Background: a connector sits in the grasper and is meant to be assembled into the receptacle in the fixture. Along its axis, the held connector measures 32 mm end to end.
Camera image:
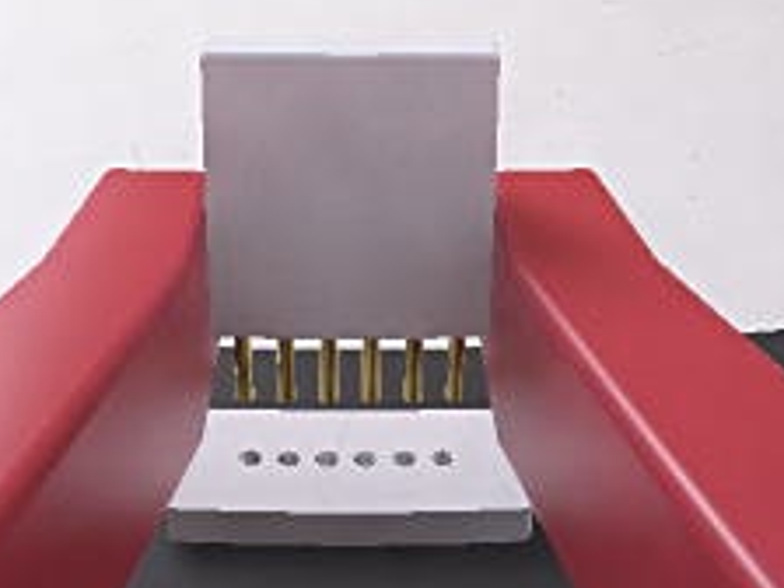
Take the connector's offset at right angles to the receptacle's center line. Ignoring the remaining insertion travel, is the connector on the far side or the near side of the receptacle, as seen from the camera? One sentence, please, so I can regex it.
It is on the near side.
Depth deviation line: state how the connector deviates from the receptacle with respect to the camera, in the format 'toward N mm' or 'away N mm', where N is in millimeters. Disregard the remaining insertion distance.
toward 5.5 mm
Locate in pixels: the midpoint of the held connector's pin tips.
(349, 399)
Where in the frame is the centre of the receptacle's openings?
(346, 459)
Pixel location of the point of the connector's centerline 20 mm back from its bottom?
(350, 186)
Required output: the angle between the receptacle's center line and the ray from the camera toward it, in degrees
51
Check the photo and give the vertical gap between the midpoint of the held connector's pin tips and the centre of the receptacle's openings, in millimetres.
11.1
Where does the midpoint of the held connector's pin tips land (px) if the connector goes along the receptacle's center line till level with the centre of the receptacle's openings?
(349, 497)
